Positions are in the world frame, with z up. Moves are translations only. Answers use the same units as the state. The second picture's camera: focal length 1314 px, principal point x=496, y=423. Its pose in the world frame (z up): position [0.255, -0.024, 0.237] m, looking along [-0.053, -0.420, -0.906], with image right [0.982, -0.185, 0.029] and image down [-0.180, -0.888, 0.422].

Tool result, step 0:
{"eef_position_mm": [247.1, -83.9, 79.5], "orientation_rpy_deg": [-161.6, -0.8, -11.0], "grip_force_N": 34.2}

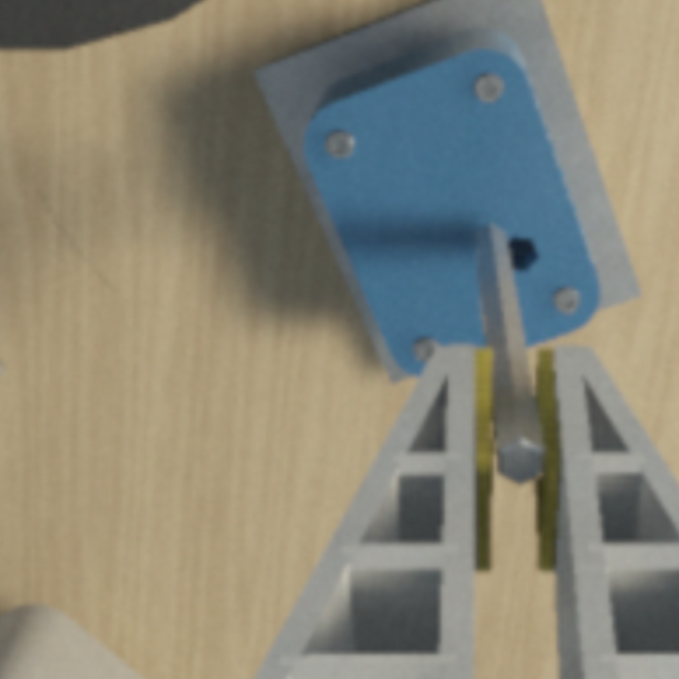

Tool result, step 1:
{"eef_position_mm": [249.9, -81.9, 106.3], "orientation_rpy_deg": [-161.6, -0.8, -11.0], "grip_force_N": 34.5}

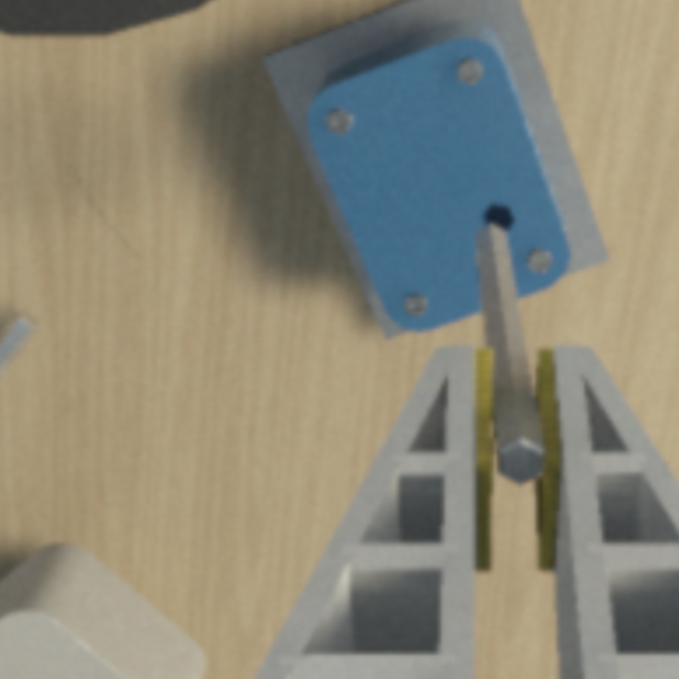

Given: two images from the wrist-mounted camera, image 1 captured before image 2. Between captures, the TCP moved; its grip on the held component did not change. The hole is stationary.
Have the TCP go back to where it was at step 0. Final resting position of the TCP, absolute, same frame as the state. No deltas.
[247.1, -83.9, 79.5]
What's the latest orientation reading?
[-161.6, -0.8, -11.0]
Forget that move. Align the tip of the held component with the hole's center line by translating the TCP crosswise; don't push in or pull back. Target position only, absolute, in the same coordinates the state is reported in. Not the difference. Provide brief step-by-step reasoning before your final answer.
Now at [249.9, -81.9, 106.3]
Move by [1.0, -5.4, 0.0]
x: 249.9 + 1.0 = 250.9
y: -81.9 - 5.4 = -87.3
z: 106.3 + 0.0 = 106.3
Final answer: [250.9, -87.3, 106.3]
